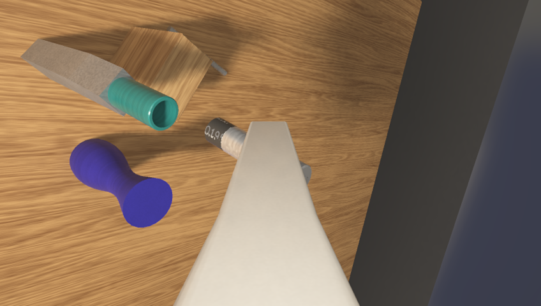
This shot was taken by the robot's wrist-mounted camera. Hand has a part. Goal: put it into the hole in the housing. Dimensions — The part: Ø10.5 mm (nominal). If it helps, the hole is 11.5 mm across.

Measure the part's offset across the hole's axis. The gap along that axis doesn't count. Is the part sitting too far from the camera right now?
Yes
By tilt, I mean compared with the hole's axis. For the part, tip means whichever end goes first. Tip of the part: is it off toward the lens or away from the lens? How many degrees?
Away from the lens, 3.4°
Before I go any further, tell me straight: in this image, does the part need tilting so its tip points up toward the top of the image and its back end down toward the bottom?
No
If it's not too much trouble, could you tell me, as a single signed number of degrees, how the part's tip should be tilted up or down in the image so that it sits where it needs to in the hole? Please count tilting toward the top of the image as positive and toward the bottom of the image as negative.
-3.0°
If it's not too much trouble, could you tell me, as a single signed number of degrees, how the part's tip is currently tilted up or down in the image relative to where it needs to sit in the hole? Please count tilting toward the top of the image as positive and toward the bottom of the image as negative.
+3.0°
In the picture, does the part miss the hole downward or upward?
It misses upward in the picture.
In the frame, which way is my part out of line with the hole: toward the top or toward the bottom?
top
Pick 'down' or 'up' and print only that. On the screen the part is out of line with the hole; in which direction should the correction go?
down
